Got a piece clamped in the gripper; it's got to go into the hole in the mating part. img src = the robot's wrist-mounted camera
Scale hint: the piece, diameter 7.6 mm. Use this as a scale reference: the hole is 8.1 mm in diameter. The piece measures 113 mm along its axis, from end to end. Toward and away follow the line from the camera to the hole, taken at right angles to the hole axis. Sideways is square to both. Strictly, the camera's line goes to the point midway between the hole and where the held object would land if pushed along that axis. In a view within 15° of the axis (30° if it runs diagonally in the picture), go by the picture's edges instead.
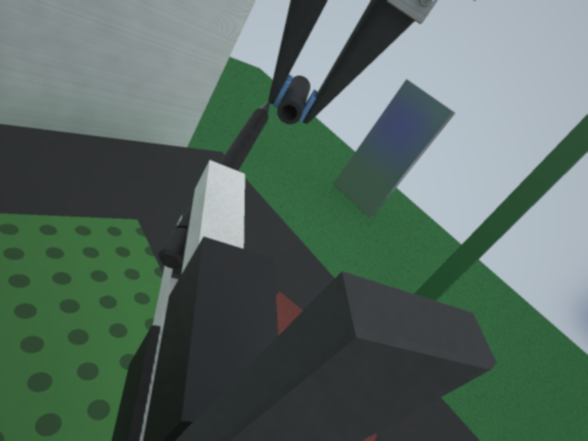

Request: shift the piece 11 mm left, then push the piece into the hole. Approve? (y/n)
No. That move goes the wrong way. Tilt the piece's rear end 2° right and 3° closer to the camera, pivoting on its leading end. Move the piece 11 mm right. Then push it straight in.
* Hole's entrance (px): (289, 112)
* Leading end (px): (269, 101)
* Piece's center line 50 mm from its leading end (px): (238, 151)
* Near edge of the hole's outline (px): (292, 105)
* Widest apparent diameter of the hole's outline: 16 px
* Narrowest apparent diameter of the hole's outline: 15 px
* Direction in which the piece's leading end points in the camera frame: [0.20, -0.62, 0.76]
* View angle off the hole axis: 24°
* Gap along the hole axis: 0 mm
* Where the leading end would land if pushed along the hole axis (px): (269, 101)
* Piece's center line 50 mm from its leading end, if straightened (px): (244, 148)
